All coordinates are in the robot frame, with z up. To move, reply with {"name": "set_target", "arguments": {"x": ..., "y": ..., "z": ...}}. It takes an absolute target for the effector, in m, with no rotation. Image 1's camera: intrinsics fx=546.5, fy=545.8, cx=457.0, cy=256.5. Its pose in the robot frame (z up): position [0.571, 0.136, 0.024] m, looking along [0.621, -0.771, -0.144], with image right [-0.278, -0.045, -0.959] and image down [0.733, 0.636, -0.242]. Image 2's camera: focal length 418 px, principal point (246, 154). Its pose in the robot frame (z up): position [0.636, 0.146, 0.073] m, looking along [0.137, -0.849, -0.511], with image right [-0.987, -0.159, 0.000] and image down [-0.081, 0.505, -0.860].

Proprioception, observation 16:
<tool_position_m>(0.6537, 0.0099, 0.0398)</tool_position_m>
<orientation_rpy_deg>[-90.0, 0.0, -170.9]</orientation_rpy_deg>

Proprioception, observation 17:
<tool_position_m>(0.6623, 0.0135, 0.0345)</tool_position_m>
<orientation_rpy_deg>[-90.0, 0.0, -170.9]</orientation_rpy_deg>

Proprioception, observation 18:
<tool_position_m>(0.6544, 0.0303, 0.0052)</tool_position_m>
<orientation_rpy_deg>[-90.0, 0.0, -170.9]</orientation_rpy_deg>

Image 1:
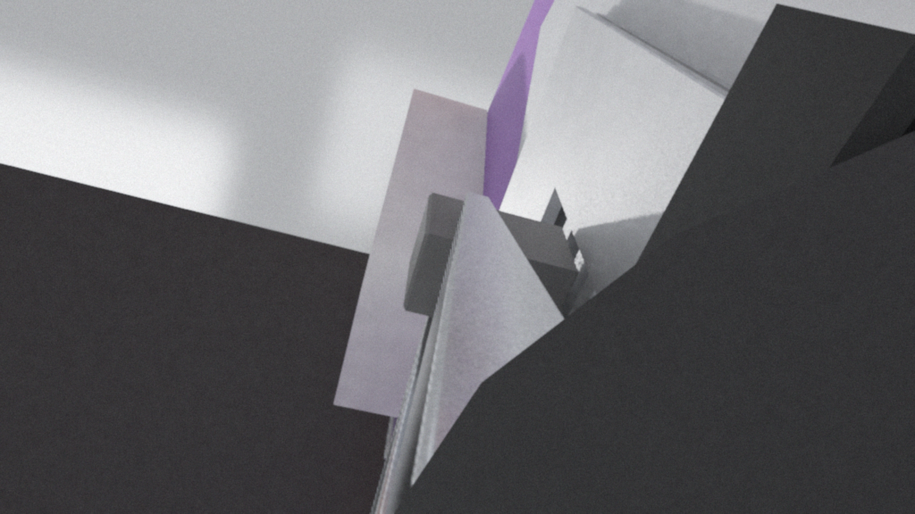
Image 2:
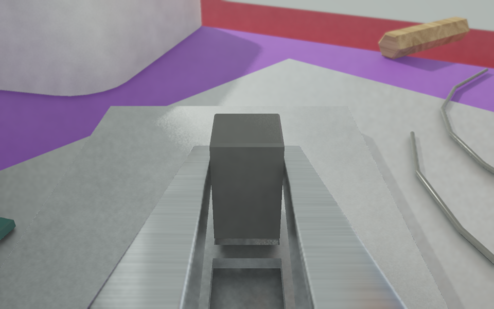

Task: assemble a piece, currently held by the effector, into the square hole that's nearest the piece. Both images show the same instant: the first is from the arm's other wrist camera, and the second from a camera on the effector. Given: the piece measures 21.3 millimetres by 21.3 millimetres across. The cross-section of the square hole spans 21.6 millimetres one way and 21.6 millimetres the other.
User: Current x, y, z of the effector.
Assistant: (0.6544, 0.0303, 0.0052)

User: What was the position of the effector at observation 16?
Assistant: (0.6537, 0.0099, 0.0398)

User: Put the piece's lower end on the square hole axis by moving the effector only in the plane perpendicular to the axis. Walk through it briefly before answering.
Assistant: Now at (0.6544, 0.0303, 0.0052)
Move by (0.0000, 0.0001, 0.0000)
x: 0.6544 + 0.0000 = 0.6544
y: 0.0303 + 0.0001 = 0.0304
z: 0.0052 + 0.0000 = 0.0052
=> {"name": "set_target", "arguments": {"x": 0.6544, "y": 0.0304, "z": 0.0052}}
